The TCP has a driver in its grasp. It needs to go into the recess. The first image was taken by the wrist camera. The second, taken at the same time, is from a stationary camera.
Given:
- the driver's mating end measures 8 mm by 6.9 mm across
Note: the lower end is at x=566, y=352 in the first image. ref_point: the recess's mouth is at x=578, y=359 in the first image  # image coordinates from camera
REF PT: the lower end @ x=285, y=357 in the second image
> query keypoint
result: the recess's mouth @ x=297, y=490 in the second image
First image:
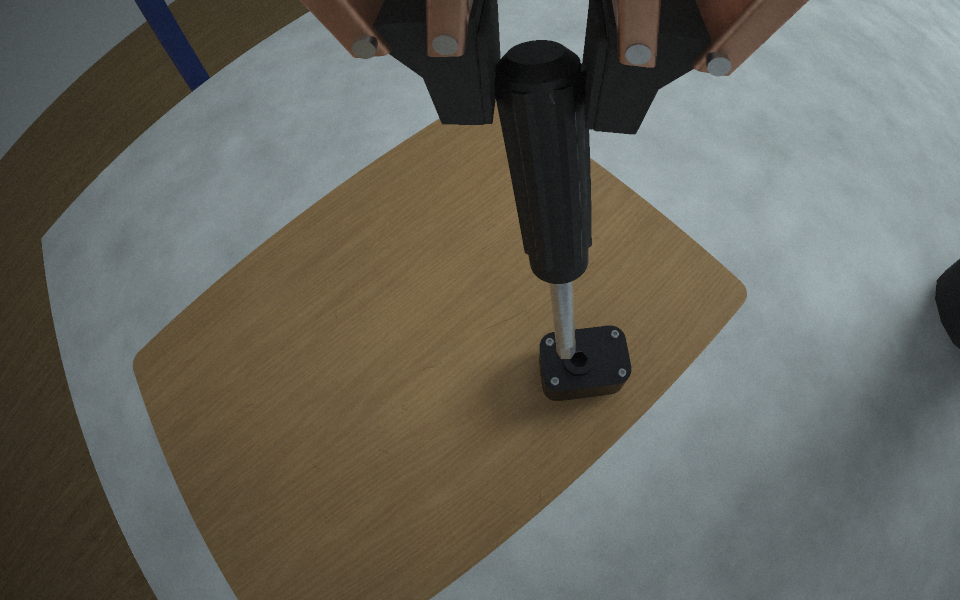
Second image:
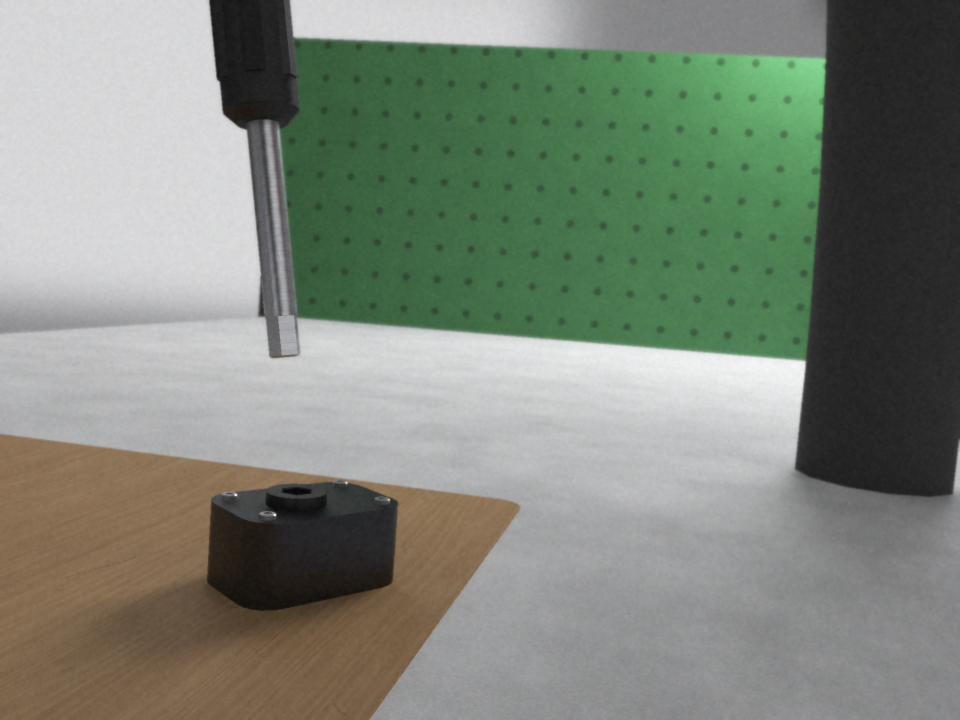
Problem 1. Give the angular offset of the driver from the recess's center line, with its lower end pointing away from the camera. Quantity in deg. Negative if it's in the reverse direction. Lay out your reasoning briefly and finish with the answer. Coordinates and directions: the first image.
Lower end at x=566, y=352
50 mm back along its center line: x=560, y=280
If it were straight, that would be at x=576, y=302
The difference has a component of 18.3 px away from the camera
At about 2.74 px/mm, that's 18.3 / 2.74 = 6.7 mm
Its back end leans asin(6.7 / 50) = 8° that way, so its lower end points towards the camera
Answer: -8

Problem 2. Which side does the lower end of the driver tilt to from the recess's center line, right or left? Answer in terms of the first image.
Right

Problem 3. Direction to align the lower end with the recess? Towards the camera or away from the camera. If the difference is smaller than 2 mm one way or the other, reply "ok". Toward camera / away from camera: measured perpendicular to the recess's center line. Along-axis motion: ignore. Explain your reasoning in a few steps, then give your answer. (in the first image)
The first image: lower end at x=566, y=352, recess at x=578, y=359
The second image: lower end at x=285, y=357, recess at x=297, y=490
Let g be the gap along the axis, d the offset away from the first image's camera, and s the offset to the right in the first image
s ≈ -6.5 mm
In the first image it looks 1.2 mm out along the axis: 0.32 g + 0.95 d + 0.04 s = 1.2
In the second image it looks 32.5 mm out along the axis: 0.97 g + 0.24 d + 0.04 s = 32.5
Solving: g = 36.4 mm, d = -10.7 mm
Answer: Away
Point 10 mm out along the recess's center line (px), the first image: x=580, y=352
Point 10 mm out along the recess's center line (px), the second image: x=299, y=453
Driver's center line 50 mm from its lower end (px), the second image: x=265, y=155
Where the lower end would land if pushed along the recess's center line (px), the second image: x=276, y=501
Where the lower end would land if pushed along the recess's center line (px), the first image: x=561, y=376

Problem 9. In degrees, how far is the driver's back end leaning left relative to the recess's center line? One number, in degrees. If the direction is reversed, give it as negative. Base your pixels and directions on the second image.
+9

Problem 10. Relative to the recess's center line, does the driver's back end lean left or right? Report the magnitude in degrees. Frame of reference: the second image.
Left, 9°
